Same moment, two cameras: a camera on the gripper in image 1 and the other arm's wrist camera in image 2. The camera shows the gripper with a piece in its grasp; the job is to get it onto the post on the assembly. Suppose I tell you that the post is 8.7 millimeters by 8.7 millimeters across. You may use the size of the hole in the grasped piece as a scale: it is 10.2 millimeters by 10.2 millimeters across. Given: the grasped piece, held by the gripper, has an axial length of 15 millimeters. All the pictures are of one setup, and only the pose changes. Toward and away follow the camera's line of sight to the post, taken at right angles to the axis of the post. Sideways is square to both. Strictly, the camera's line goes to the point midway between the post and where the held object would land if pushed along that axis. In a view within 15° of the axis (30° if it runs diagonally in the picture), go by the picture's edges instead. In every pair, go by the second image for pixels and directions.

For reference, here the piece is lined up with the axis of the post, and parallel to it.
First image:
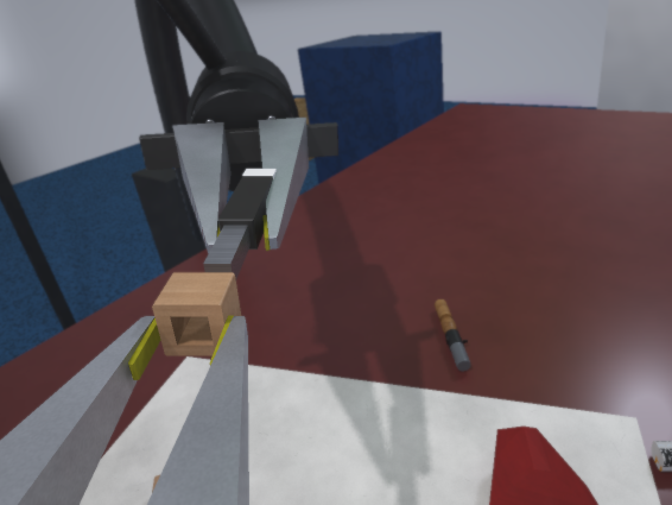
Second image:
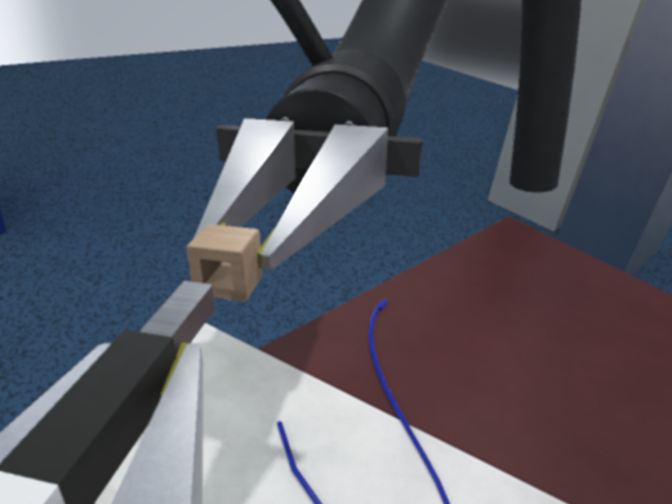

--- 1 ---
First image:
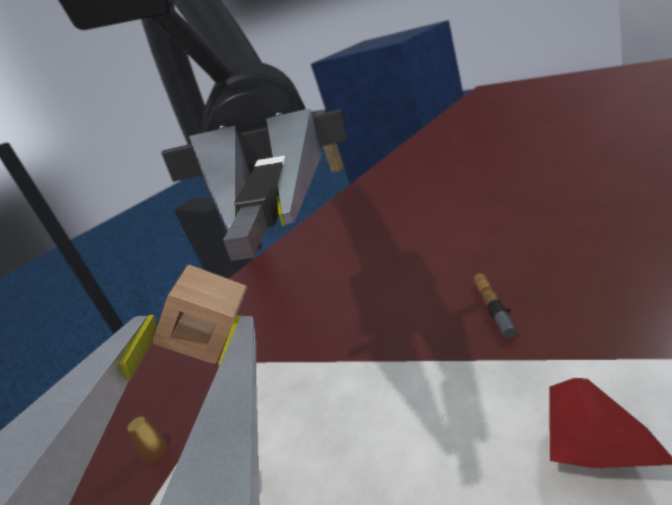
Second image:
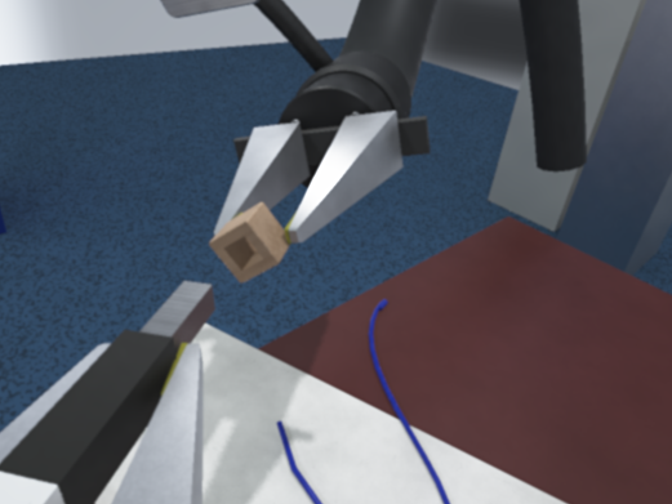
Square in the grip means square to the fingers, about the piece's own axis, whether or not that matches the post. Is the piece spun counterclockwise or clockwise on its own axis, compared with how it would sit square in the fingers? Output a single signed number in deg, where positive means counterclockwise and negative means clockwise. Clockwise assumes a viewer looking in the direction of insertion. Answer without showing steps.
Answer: -25

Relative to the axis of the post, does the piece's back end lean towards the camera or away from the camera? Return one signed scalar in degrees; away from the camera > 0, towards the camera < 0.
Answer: -1

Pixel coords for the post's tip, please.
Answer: (199, 295)

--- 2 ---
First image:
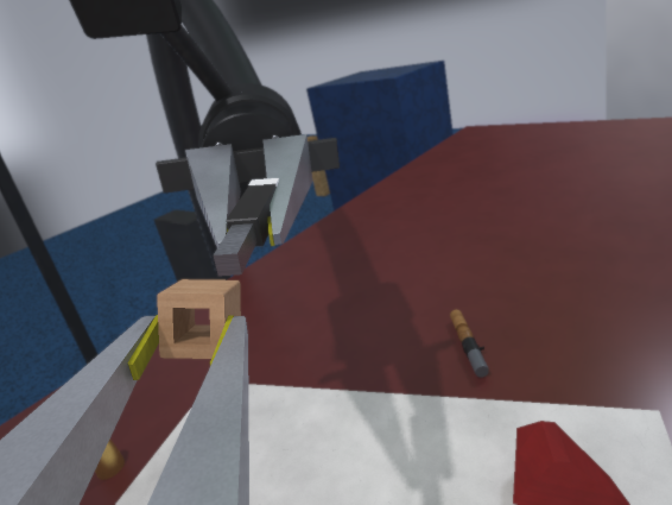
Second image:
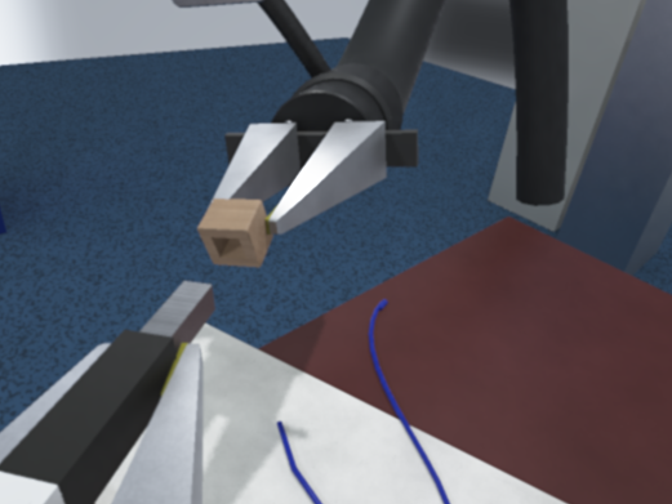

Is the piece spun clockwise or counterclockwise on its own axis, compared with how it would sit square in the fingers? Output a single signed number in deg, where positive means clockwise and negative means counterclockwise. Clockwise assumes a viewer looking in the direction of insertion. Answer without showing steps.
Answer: 0

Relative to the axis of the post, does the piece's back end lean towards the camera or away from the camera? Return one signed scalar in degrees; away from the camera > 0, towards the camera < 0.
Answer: -14

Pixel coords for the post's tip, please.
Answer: (199, 295)

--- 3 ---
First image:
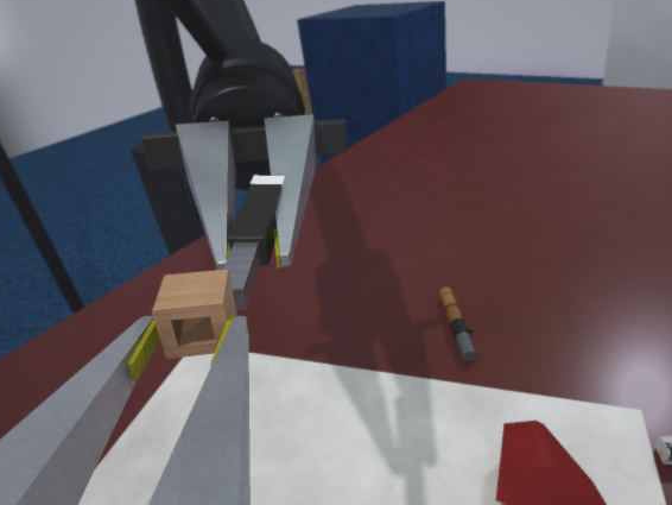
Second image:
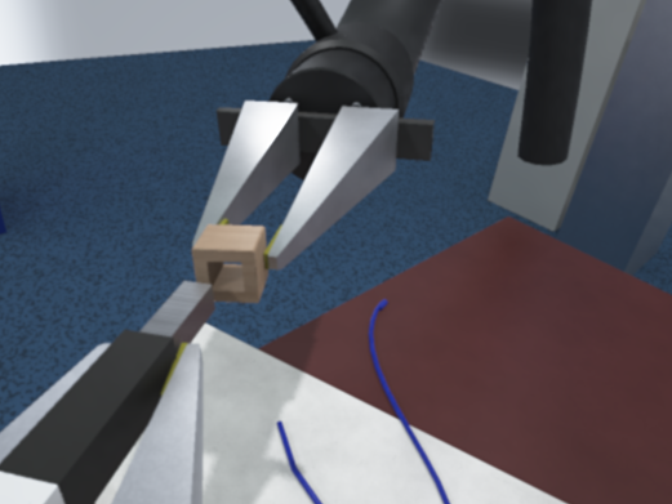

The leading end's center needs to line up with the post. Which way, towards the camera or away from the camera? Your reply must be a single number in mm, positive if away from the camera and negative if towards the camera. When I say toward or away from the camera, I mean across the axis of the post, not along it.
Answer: 8.3

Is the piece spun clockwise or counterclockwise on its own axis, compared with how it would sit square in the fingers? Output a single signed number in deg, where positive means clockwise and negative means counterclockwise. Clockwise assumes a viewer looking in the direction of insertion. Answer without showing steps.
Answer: 0

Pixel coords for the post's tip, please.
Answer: (199, 295)
